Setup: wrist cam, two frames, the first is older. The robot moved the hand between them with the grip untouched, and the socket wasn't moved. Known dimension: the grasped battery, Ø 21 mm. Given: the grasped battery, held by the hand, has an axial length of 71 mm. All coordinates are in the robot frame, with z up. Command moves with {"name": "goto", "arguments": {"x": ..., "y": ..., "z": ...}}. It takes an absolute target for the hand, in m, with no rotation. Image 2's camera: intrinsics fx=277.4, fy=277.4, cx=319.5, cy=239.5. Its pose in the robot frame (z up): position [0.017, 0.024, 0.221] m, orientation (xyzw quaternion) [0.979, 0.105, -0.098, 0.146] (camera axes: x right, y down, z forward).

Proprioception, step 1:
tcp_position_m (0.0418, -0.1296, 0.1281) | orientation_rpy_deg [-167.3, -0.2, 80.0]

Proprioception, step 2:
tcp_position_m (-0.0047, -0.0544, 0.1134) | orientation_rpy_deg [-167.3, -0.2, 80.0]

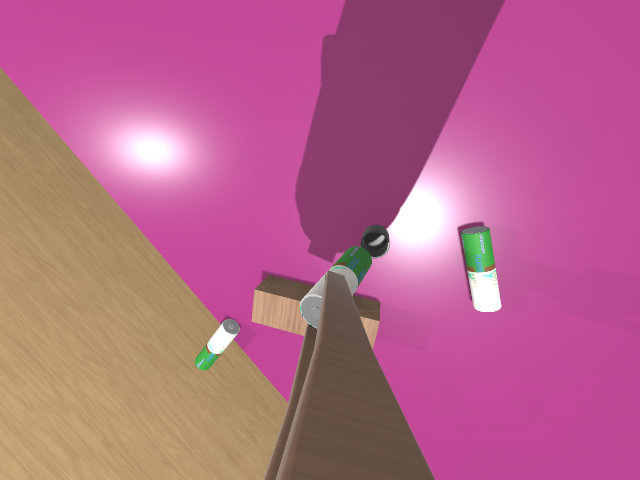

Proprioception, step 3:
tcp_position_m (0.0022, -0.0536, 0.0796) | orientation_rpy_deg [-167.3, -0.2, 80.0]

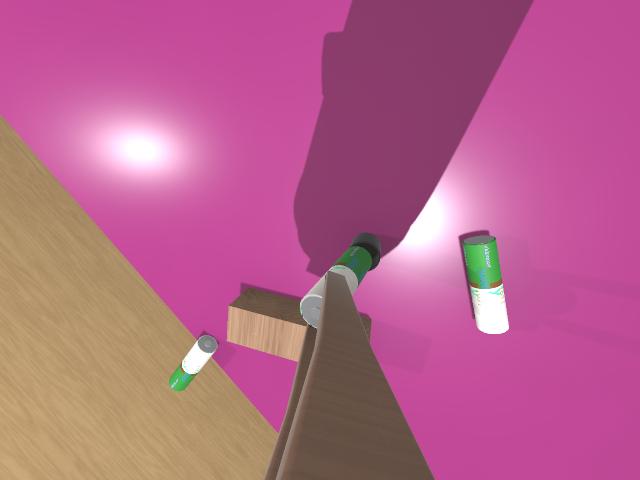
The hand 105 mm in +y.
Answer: {"name": "goto", "arguments": {"x": 0.0022, "y": 0.0514, "z": 0.0796}}
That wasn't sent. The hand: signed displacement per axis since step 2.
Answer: (0.0069, 0.0008, -0.0338)
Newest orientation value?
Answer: [-167.3, -0.2, 80.0]
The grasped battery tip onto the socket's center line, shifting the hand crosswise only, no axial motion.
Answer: {"name": "goto", "arguments": {"x": 0.0057, "y": -0.0517, "z": 0.0796}}
